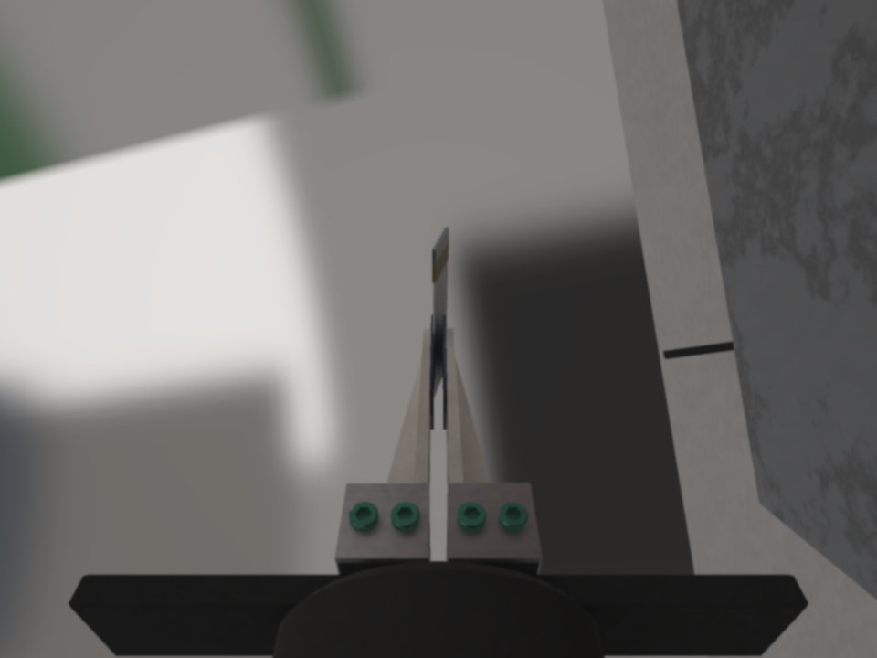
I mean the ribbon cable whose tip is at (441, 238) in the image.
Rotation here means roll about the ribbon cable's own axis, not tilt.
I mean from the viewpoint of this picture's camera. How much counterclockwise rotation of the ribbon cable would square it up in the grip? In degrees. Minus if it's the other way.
14.4
